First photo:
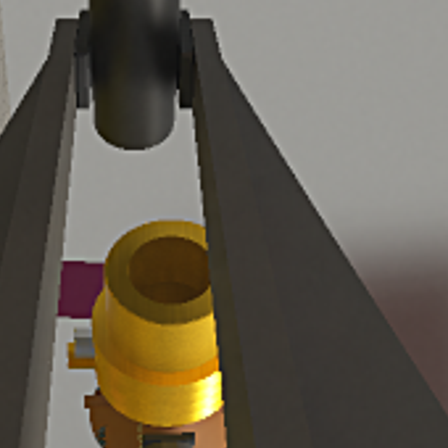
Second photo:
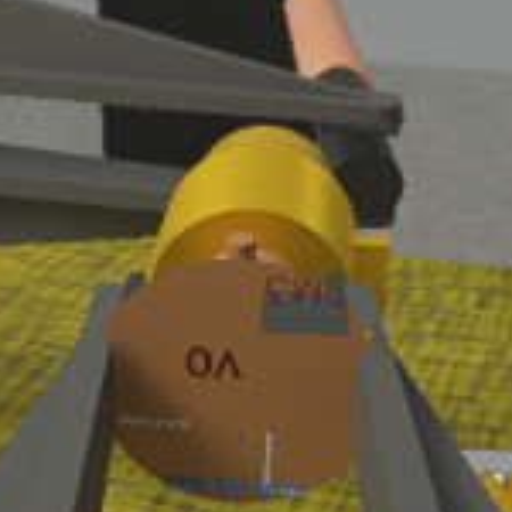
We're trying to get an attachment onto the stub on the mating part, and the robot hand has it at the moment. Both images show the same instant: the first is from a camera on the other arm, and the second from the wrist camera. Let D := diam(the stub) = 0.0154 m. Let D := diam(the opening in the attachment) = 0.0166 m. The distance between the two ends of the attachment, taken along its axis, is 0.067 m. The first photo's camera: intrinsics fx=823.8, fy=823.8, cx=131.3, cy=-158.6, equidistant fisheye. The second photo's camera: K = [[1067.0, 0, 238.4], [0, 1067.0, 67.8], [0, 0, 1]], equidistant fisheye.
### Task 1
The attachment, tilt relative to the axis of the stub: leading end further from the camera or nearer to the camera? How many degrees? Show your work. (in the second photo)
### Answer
Leading end at (266, 192)
50 mm back along its center line: (246, 324)
If it were straight, that would be at (275, 327)
The difference has a component of 7.1 px nearer to the camera
At about 6.16 px/mm, that's 7.1 / 6.16 = 1.2 mm
Its back end leans asin(1.2 / 50) = 1° that way, so its leading end points further from the camera
=> Further, 1 degree

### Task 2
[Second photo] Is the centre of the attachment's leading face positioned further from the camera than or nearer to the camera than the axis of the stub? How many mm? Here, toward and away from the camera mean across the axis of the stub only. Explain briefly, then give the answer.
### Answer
The second photo: leading end at (266, 192), stub at (367, 186)
The first photo: leading end at (171, 269), stub at (134, 119)
Let g be the gap along the axis, d the offset away from the second photo's camera, and s the offset to the right in the second photo
s ≈ -19.4 mm
In the second photo it looks -4.4 mm out along the axis: 0.39 g + 0.91 d + 0.1 s = -4.4
In the first photo it looks 29.6 mm out along the axis: 0.65 g - 0.16 d - 0.74 s = 29.6
Solving: g = 20.6 mm, d = -11.5 mm
=> Nearer, 11.5 mm

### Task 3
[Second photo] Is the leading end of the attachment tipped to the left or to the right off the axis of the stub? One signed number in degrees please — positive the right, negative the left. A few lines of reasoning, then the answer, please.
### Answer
Leading end at (266, 192)
50 mm back along its center line: (246, 324)
If it were straight, that would be at (275, 327)
The difference has a component of 27.1 px to the left
At about 7.11 px/mm, that's 27.1 / 7.11 = 3.8 mm
Its back end leans asin(3.8 / 50) = 4° that way, so its leading end points to the right
=> +4
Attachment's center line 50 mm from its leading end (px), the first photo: (165, 383)
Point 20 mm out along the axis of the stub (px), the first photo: (134, 181)
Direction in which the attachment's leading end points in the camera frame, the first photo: [-0.01, -0.90, -0.43]
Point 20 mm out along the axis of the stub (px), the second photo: (379, 226)
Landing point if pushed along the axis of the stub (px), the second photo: (263, 153)
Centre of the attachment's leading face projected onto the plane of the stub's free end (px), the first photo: (175, 210)

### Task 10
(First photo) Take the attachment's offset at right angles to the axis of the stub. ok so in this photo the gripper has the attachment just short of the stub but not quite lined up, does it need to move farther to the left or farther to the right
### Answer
farther to the left

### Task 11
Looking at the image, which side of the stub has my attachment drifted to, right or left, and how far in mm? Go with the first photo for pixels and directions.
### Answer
Right, 8.0 mm
